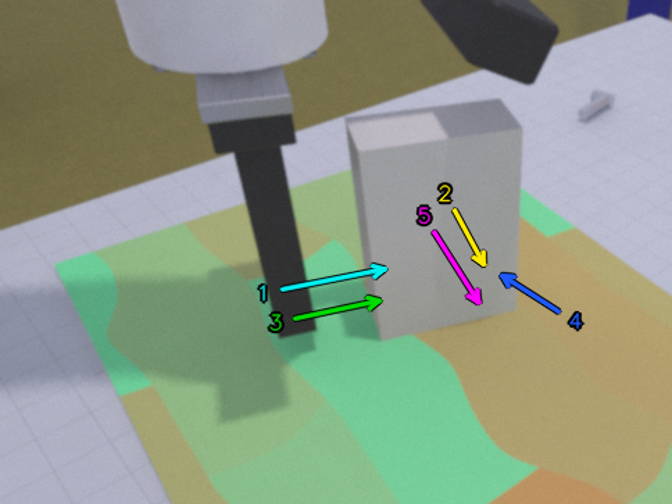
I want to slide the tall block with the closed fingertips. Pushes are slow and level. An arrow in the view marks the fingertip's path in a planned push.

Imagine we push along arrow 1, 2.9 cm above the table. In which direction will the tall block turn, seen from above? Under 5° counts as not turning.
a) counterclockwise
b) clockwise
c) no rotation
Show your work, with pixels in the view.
The push goes from [282, 289] to [384, 269].
In the view, it goes mostly right.
The center of mass is at [438, 223]. Projected to the push's height, it's at [440, 257].
The push's line passes through the center of mass.
Pushing right, through the center of mass, slides it with almost no turn.
Answer: c
